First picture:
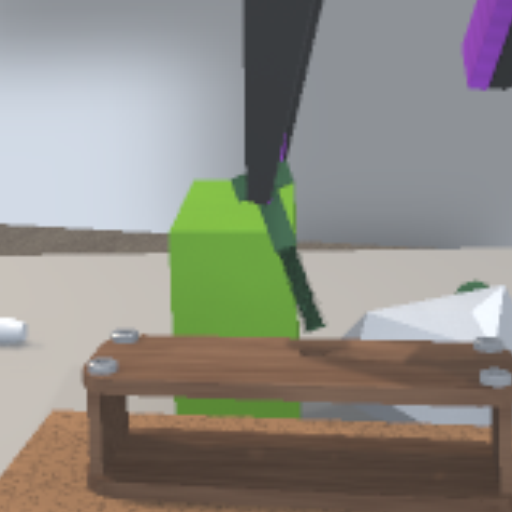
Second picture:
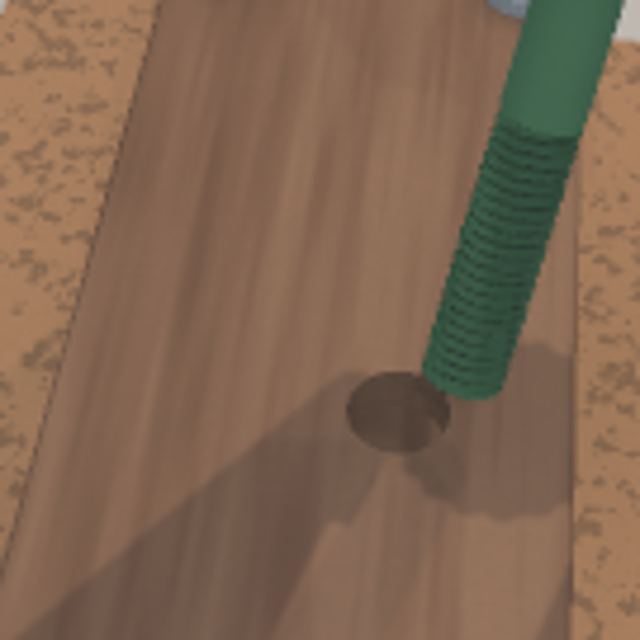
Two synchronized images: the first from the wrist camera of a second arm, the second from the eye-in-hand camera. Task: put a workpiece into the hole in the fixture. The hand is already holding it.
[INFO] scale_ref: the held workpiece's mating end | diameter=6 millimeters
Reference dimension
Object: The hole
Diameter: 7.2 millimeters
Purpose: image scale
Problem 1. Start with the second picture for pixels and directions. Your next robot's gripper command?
Swing the workpiece's tail end 10 degrees to the left and 20 degrees toward the viewer, pivoting on its tip. Shift the workpiece 4.1 mm to the left. Then slide it straight in.
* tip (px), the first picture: (315, 329)
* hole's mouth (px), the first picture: (314, 352)
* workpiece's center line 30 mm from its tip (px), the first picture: (272, 209)
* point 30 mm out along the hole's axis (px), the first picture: (311, 226)
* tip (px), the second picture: (461, 377)
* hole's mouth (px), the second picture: (398, 411)
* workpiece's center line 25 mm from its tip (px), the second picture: (561, 50)
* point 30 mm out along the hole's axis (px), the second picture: (425, 98)
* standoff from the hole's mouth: 4.4 mm
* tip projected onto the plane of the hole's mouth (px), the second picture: (457, 417)
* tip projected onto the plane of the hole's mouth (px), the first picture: (315, 347)
